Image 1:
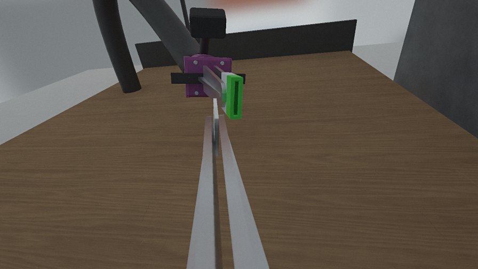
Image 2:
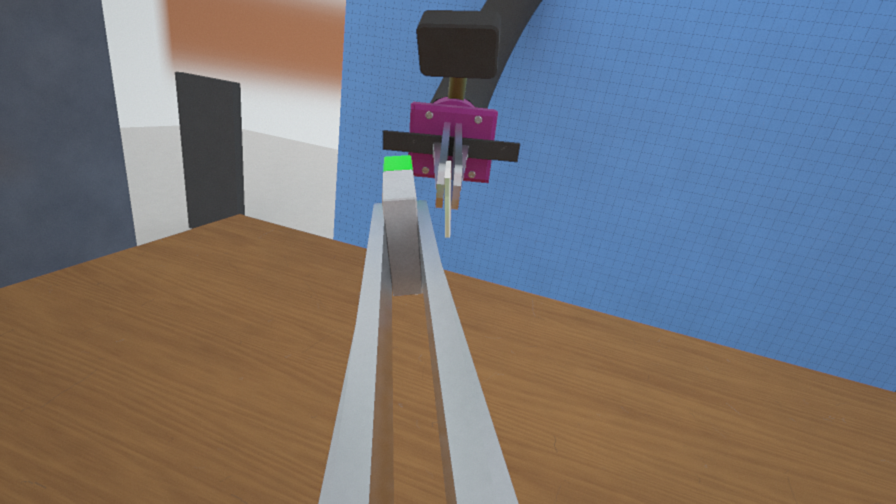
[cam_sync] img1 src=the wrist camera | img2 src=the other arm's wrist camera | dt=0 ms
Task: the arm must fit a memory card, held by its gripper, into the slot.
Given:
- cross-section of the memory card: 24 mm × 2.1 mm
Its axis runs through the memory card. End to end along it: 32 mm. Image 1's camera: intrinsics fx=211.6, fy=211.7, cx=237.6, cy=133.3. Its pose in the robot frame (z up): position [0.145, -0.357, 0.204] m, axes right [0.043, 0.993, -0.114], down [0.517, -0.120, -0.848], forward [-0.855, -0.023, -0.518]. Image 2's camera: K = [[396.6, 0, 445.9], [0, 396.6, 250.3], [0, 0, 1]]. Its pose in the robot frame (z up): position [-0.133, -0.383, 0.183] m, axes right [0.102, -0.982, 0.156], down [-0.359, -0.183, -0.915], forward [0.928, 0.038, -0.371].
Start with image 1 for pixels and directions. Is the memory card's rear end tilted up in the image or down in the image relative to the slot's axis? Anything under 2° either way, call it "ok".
down
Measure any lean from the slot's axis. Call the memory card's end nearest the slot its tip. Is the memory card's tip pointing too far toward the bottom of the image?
No
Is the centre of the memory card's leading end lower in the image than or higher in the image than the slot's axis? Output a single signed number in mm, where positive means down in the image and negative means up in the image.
8.3
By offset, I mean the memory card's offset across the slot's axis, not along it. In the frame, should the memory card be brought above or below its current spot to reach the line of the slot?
Above
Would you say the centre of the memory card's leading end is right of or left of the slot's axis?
left
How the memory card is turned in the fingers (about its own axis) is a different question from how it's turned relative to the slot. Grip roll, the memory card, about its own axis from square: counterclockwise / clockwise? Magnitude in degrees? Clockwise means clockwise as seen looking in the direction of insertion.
5° clockwise
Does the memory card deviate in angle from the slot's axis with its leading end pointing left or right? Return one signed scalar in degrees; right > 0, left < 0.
8
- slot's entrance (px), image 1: [236, 98]
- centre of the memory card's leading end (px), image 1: [215, 115]
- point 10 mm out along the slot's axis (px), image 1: [240, 102]
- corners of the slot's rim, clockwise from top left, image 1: [235, 81], [238, 81], [237, 115], [234, 115]
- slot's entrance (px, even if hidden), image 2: [401, 199]
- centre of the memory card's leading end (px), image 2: [447, 208]
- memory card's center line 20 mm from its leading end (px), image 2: [448, 194]
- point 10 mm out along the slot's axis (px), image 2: [400, 188]
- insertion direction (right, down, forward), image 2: [0.12, 0.51, -0.85]
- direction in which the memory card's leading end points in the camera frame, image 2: [-0.02, 0.40, -0.92]
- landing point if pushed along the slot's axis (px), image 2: [450, 218]
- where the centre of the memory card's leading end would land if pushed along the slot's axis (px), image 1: [213, 111]
